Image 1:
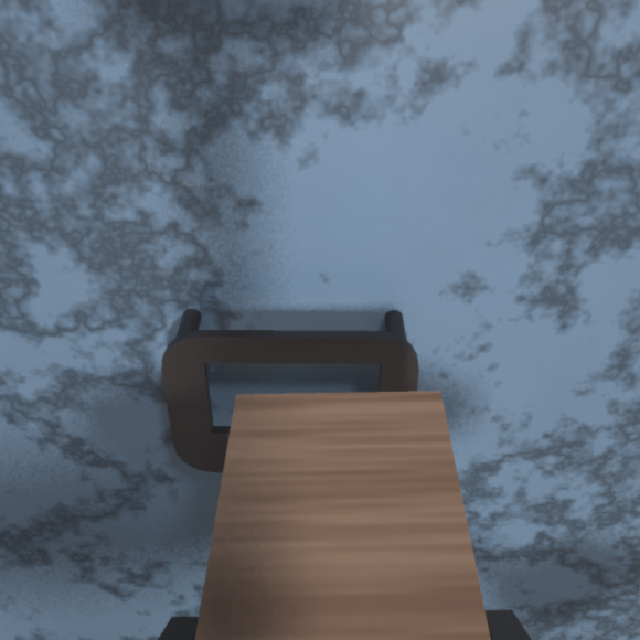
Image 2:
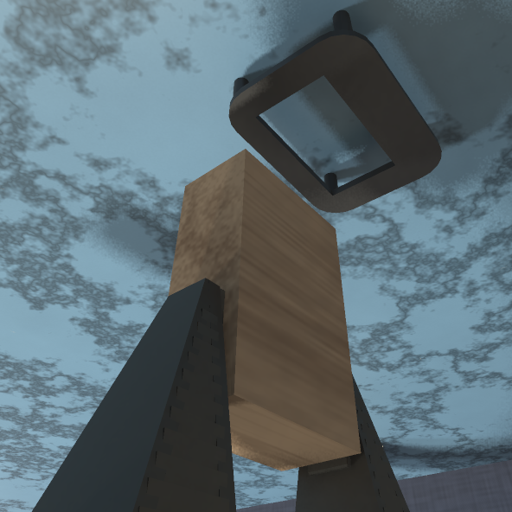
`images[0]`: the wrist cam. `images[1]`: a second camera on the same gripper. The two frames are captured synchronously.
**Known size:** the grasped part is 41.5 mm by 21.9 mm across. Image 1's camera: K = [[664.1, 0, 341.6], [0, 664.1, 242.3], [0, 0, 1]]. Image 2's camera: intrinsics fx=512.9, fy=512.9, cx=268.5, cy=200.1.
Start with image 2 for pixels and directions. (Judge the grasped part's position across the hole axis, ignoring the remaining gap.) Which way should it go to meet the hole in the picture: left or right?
Right
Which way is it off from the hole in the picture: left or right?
Left
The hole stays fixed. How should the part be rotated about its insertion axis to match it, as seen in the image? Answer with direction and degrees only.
clockwise 2 degrees
